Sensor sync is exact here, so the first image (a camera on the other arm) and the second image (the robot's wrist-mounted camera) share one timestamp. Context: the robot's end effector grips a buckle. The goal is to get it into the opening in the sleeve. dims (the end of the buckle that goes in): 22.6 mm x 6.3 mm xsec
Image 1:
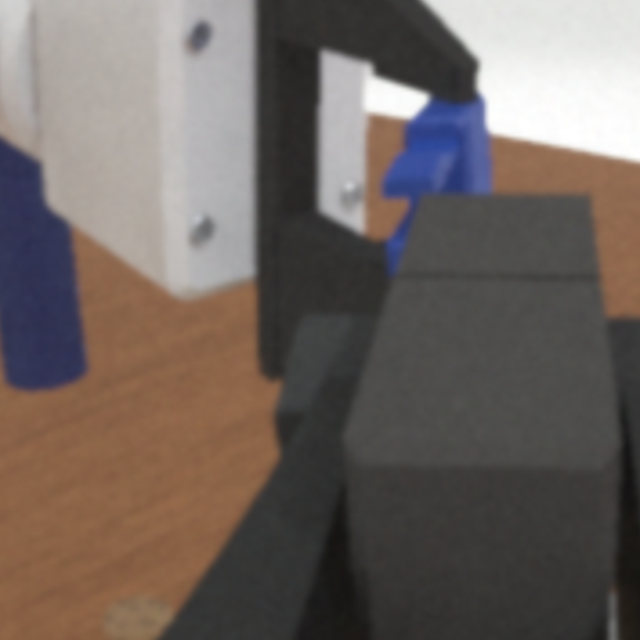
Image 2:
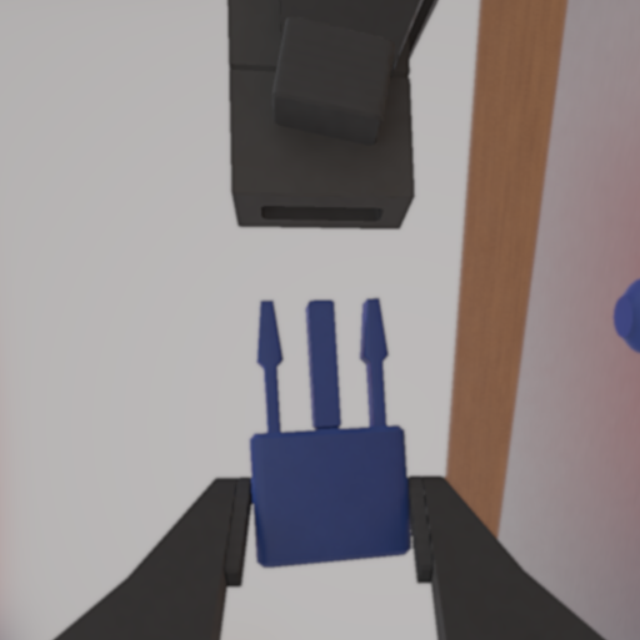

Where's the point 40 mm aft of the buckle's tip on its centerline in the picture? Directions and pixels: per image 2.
(332, 532)
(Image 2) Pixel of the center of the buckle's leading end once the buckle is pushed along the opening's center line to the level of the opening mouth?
(316, 188)
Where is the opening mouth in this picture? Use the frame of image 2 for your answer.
(322, 213)
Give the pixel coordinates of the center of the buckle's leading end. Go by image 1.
(412, 261)
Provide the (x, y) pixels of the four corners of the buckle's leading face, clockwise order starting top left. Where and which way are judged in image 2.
(260, 300), (380, 297), (373, 304), (259, 306)
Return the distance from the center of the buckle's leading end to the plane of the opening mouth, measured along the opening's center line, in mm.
20 mm
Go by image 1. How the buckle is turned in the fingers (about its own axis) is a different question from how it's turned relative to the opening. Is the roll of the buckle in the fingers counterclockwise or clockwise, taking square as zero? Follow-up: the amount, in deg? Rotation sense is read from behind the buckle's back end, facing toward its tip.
Clockwise, 7.2 degrees
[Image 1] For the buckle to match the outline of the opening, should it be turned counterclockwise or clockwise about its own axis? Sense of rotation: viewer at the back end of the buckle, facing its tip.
Counterclockwise
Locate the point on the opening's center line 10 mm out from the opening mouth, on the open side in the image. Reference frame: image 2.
(324, 264)
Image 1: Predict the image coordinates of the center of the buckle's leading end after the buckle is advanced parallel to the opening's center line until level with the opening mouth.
(393, 328)
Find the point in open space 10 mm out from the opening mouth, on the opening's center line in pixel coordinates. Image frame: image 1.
(508, 307)
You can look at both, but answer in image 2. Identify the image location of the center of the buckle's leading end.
(319, 302)
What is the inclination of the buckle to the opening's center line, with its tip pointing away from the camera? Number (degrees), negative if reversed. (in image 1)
-1.1
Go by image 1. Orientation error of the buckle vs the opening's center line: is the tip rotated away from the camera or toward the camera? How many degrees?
Toward, 1.1 degrees
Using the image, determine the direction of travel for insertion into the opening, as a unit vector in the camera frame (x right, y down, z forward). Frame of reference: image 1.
[-0.01, 0.45, -0.89]
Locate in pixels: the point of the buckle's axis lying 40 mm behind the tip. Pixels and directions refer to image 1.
(458, 178)
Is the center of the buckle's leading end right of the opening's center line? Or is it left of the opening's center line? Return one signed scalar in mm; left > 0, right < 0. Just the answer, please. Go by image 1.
12
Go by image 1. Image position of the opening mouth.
(506, 344)
